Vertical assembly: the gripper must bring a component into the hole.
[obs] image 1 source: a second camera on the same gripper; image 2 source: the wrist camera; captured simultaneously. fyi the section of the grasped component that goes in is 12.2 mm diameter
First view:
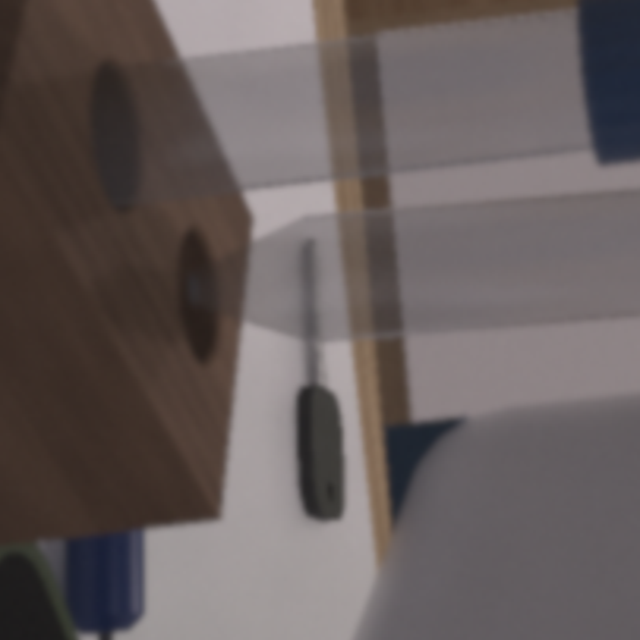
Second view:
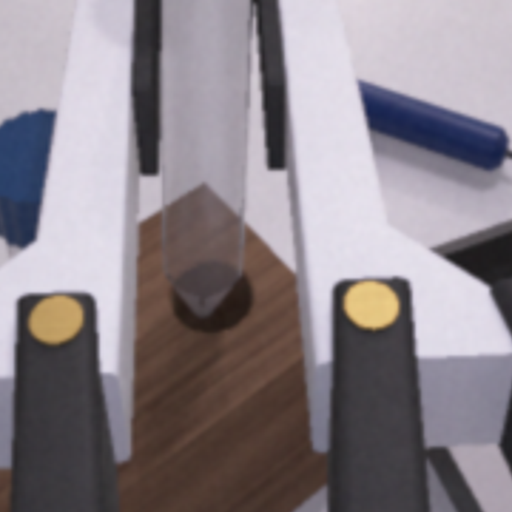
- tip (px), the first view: (193,288)
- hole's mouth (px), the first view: (200,294)
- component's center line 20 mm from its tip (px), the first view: (404,271)
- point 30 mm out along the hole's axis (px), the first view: (508,258)
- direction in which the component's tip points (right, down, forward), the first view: [-1.00, 0.08, -0.04]
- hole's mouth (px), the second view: (211,295)
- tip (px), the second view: (202,308)
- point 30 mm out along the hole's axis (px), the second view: (204,168)
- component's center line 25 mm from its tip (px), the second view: (203,199)
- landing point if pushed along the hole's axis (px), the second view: (202,309)
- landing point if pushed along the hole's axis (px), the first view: (190,288)
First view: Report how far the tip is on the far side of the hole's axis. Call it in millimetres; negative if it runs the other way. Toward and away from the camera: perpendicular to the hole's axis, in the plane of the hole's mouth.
-2.9
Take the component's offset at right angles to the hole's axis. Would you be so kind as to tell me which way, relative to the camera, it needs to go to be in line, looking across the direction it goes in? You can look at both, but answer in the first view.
Away from the camera
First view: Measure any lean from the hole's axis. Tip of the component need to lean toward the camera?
No
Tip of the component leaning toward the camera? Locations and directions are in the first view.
Yes
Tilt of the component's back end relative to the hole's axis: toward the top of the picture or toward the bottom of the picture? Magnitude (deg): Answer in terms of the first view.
2° down
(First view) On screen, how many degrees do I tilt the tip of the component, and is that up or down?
2°, down
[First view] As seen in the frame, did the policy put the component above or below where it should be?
Above
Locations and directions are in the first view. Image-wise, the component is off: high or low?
High
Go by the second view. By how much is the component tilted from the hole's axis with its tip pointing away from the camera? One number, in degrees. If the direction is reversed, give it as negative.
-2
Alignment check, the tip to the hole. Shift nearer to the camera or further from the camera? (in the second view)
further
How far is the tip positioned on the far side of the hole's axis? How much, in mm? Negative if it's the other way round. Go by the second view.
-2.5
